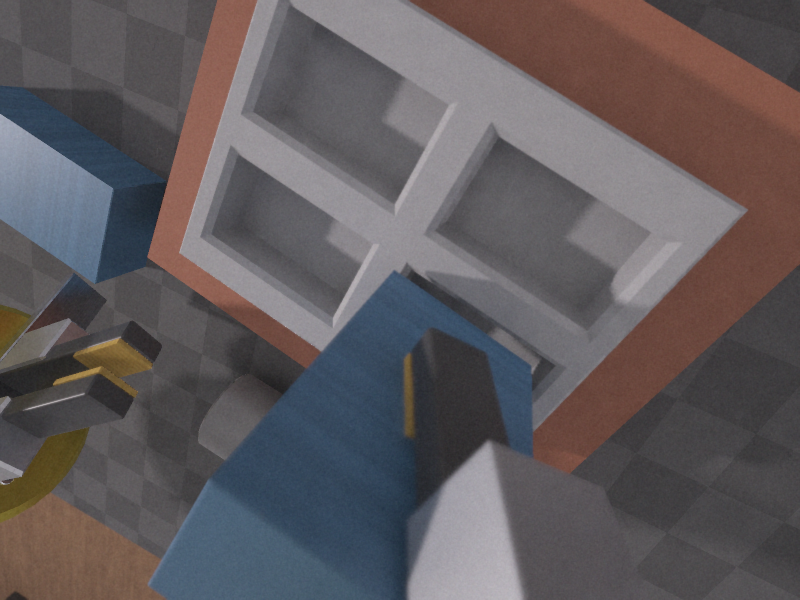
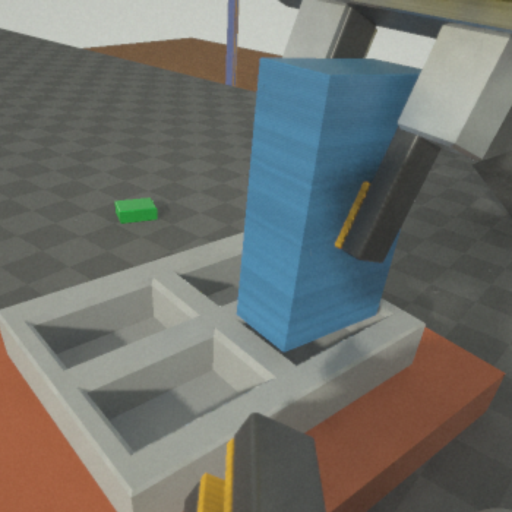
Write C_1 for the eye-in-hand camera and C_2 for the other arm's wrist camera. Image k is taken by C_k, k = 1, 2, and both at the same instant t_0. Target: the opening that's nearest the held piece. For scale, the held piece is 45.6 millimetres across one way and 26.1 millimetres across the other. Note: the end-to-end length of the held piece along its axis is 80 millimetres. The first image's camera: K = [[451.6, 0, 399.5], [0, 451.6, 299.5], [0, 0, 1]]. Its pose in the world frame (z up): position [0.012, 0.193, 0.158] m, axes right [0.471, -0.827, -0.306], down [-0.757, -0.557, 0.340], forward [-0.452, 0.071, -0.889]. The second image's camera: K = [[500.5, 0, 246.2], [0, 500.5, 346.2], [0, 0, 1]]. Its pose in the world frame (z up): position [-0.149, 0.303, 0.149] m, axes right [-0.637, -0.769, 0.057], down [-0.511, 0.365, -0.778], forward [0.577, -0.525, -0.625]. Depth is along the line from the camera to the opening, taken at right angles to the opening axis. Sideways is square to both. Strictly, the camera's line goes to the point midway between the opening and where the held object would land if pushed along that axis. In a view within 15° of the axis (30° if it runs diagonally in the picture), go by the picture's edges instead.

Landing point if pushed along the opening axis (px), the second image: (306, 321)
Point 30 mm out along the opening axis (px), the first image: (428, 414)
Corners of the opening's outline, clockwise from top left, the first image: (409, 271), (555, 369), (496, 434), (364, 344)
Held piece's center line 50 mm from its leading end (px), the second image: (334, 178)
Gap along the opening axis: 2.6 mm

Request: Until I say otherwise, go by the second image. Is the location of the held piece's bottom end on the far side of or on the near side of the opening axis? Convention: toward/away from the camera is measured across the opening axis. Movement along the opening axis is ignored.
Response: Near side

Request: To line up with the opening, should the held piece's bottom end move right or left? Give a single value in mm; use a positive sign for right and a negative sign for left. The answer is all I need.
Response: 3.2
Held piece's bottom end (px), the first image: (436, 349)
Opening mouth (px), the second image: (316, 316)
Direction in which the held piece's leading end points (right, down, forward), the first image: [0.25, -0.36, 0.90]
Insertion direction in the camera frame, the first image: [0.31, -0.34, 0.89]

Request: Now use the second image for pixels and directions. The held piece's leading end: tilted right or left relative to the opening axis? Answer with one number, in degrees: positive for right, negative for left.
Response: -1

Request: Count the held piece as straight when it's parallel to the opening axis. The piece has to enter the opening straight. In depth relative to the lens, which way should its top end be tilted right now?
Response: Toward the lens

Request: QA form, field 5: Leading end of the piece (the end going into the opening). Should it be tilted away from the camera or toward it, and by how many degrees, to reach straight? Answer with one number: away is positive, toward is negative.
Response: 3°
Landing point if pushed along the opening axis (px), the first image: (438, 346)

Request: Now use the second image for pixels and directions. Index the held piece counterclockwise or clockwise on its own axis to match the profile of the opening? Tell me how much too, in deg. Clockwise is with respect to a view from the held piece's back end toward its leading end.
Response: Counterclockwise, 3°
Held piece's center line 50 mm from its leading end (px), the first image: (388, 473)
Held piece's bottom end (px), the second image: (307, 315)
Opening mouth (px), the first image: (454, 355)
